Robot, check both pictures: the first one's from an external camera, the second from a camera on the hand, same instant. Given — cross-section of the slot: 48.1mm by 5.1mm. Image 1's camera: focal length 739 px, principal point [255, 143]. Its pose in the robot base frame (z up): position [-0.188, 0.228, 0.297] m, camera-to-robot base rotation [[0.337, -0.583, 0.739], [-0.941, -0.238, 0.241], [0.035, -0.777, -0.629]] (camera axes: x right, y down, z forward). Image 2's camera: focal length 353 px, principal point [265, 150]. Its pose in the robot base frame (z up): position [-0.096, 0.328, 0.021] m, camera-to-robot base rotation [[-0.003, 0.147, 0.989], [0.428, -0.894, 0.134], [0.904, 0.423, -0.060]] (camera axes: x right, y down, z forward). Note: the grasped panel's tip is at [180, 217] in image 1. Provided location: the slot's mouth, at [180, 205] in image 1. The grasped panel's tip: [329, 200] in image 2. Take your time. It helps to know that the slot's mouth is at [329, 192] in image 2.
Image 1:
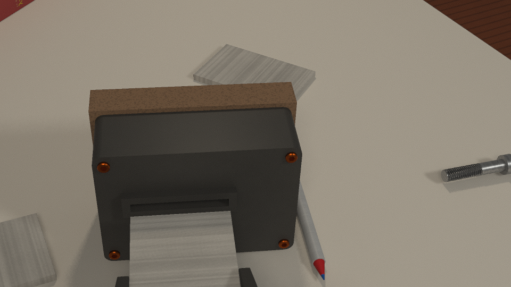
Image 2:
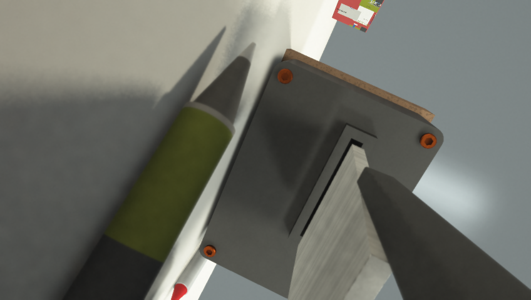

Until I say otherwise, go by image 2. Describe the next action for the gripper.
It's lined up and straight, so guide it straight in.
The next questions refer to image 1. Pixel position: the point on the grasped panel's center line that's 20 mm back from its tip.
[182, 247]
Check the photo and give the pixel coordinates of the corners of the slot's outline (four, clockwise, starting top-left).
[130, 204], [228, 198], [228, 206], [130, 212]
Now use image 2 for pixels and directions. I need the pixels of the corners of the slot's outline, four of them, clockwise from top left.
[351, 138], [363, 143], [310, 240], [299, 235]
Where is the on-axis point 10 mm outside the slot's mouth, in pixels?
[329, 202]
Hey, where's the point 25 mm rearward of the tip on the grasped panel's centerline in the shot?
[327, 231]
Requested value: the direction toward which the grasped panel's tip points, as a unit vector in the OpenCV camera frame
[0.19, -0.27, 0.94]
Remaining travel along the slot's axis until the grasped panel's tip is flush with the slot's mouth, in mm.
8.1 mm
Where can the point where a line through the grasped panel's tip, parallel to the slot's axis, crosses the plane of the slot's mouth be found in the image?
[329, 192]
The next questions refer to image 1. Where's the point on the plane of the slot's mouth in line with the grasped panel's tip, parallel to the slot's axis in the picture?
[180, 205]
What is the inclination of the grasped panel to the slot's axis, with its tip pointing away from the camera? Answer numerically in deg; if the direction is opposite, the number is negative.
0
